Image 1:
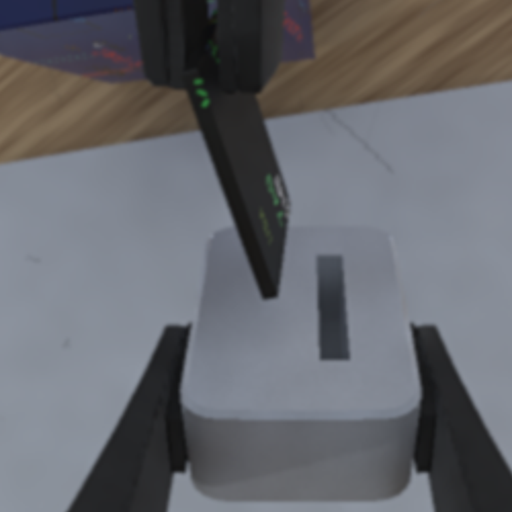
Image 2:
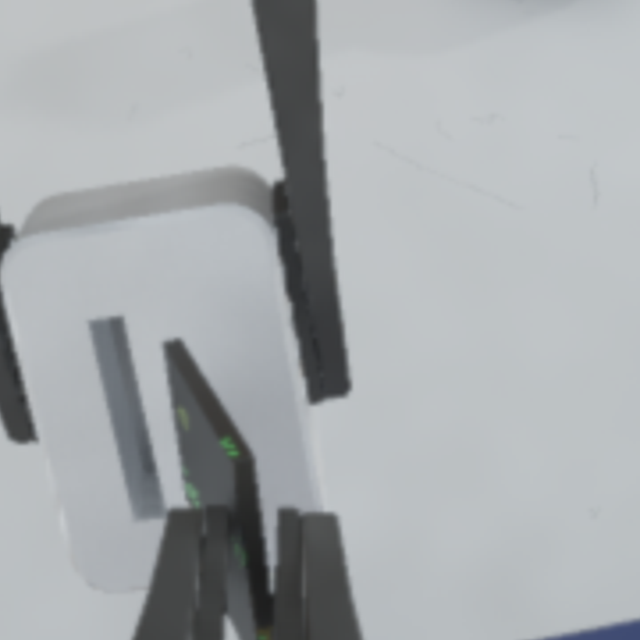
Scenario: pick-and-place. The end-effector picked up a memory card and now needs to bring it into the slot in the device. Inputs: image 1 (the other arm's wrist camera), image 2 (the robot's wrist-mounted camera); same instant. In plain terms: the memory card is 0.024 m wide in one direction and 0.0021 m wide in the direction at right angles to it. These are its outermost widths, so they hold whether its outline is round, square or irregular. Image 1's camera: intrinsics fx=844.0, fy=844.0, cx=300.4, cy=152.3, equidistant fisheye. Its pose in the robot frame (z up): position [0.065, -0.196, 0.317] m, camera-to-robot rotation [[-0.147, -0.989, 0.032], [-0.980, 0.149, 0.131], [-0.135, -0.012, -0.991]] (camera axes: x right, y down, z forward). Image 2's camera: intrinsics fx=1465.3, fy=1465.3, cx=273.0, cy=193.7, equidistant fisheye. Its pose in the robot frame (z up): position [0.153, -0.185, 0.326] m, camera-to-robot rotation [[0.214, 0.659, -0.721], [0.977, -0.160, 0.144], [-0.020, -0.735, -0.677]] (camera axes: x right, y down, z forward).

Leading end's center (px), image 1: [278, 248]
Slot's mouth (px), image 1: [331, 303]
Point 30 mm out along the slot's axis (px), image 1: [335, 115]
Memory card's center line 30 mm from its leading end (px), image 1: [210, 50]
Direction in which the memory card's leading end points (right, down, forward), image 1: [0.27, 0.87, 0.42]
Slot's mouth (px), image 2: [128, 421]
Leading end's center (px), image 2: [186, 441]
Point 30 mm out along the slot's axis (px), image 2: [98, 552]
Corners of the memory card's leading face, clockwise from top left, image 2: [161, 340], [180, 336], [209, 537], [191, 541]
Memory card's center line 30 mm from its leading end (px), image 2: [254, 569]
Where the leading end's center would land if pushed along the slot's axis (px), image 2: [191, 401]
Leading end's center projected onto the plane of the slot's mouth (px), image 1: [279, 309]

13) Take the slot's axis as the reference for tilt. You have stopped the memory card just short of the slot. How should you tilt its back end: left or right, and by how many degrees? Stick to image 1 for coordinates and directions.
Right, 15.6°

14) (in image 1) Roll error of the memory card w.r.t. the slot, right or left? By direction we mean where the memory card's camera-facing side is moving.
Left

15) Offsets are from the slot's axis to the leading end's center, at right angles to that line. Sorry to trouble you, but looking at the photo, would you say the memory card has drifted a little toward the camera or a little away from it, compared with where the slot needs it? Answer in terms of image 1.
toward

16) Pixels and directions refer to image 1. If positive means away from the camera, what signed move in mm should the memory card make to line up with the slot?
+1 mm

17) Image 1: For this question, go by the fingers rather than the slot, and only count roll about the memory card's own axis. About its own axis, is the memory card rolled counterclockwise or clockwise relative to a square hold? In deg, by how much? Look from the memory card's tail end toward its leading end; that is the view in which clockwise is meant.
Counterclockwise, 9.0°

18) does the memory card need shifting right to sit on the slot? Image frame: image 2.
no

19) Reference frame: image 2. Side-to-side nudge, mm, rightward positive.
-7 mm

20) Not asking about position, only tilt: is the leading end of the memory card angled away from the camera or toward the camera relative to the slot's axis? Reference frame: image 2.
Away

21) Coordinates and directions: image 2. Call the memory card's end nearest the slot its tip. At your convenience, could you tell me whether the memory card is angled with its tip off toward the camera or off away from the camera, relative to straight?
Away
